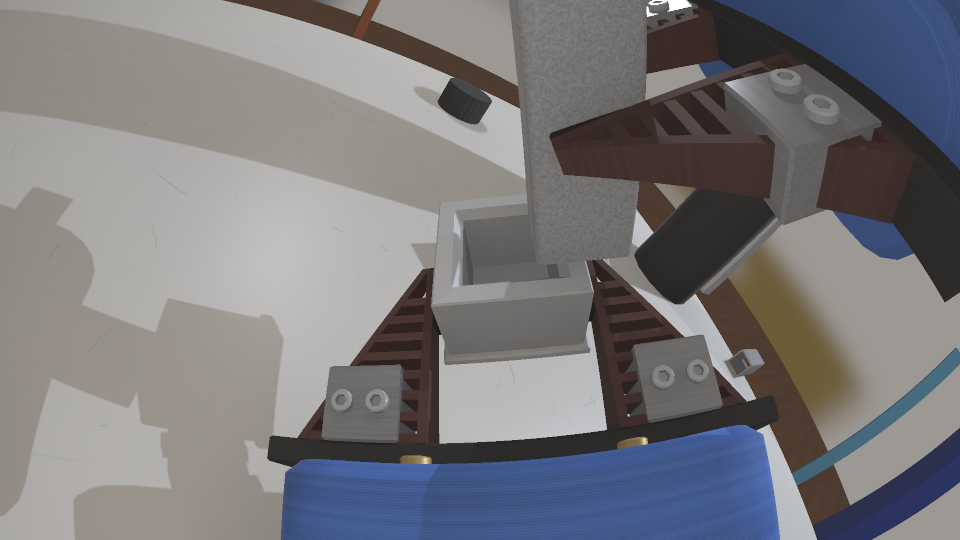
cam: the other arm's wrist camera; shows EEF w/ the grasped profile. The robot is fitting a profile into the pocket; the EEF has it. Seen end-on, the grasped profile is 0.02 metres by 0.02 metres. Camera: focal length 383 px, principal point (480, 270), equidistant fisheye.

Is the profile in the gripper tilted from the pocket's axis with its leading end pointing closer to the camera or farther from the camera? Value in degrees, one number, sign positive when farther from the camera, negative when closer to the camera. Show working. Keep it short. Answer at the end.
If it were straight, the profile would be seen about 46° from end-on
It's seen about 55° from end-on
Its back end leans 55 - 46 = 9° farther from the camera, so its leading end points closer to the camera
Answer: -9
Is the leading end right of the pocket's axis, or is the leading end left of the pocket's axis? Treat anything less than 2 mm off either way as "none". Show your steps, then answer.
Leading end at (576, 232), pocket at (507, 240)
Gap along the axis ≈ 1.7 mm
Pushed straight in, it lands at (575, 238)
Its miss has a component of 68.9 px right
Scale that way ≈ 4.41 px/mm
Offset = 68.9 / 4.41 = 15.6 mm
Answer: Right
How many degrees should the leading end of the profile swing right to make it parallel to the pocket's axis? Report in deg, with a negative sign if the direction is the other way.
-1
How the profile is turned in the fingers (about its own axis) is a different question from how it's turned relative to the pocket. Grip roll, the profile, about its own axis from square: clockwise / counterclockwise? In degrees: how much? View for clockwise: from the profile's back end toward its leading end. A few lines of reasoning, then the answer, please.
Across its leading end, its midline runs from (532, 236) to (618, 228)
Square in the fingers, that would run from (532, 236) to (618, 229)
So it's rolled about 0°
Answer: 0 deg
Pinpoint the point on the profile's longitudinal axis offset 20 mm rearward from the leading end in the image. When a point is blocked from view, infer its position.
(577, 149)
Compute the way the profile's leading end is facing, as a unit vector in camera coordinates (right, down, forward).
[0.13, 0.76, 0.64]
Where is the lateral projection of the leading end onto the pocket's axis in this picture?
(506, 234)
